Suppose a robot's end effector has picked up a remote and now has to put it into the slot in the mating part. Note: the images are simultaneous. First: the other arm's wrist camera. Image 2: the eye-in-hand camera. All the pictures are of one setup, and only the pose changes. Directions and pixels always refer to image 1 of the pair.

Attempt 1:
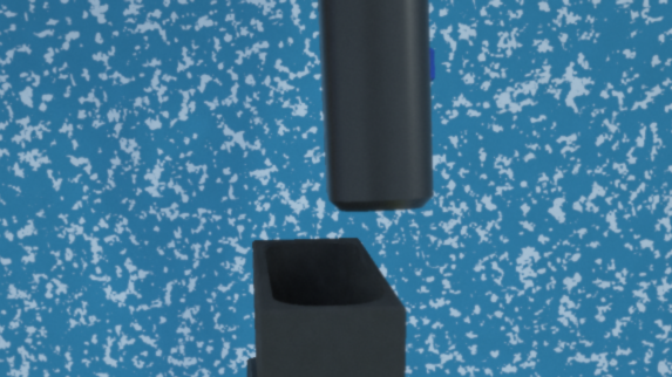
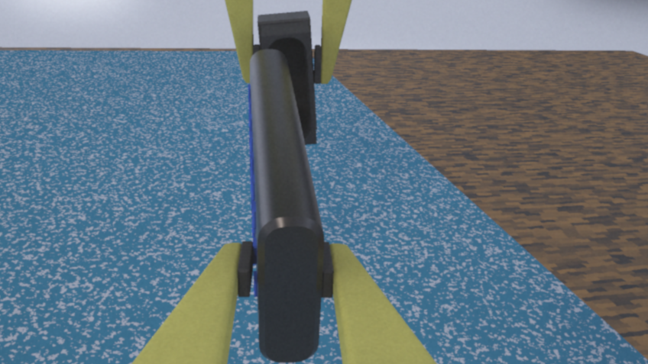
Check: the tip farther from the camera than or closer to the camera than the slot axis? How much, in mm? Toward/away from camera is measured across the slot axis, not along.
farther, 0.9 mm
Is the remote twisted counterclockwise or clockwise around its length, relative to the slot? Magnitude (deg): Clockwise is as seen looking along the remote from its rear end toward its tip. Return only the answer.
clockwise, 5°
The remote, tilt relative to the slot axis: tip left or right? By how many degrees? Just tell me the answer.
right, 2°
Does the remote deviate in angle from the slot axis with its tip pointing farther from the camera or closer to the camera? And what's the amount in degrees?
closer, 6°
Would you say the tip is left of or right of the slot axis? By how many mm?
right, 7.8 mm
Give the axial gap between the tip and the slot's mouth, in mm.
9.1 mm

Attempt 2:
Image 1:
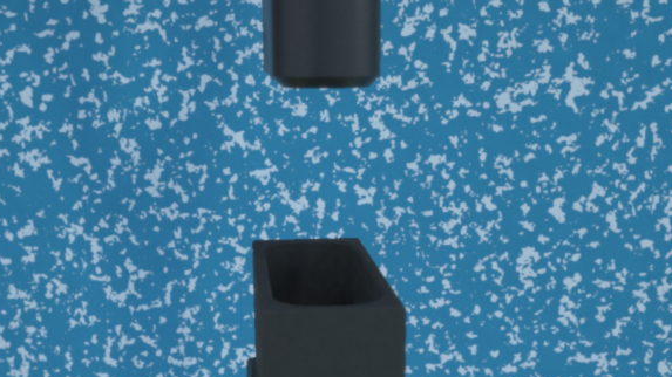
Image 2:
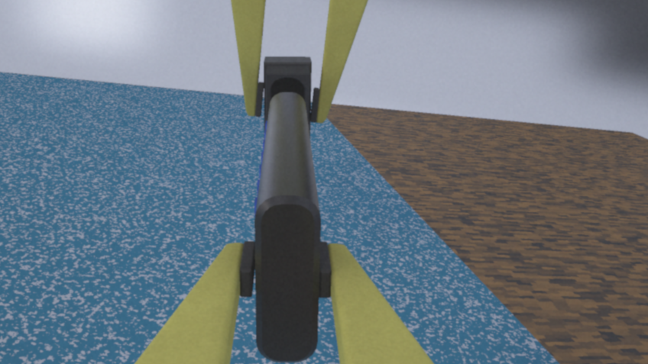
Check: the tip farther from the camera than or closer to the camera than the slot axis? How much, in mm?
0.0 mm
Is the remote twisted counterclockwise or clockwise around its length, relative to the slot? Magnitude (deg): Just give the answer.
0°
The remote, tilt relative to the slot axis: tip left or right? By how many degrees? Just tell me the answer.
0°
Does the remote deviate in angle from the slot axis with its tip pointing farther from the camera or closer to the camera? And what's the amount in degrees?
0°
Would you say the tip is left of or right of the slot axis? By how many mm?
0.0 mm
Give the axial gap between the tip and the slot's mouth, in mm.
25.1 mm
